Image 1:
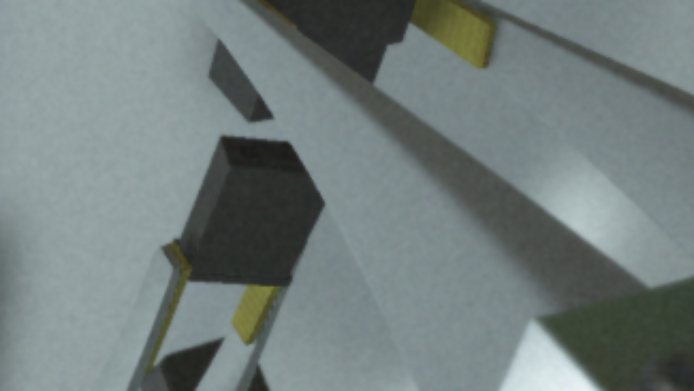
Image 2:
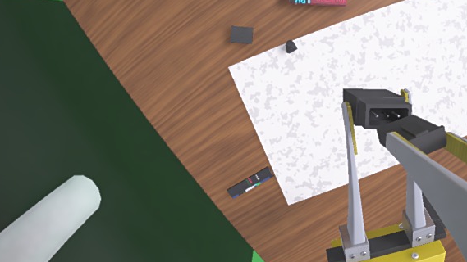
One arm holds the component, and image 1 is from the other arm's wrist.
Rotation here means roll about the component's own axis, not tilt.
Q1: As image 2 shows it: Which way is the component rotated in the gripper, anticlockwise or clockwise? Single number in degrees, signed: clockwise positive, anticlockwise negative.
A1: -18.8
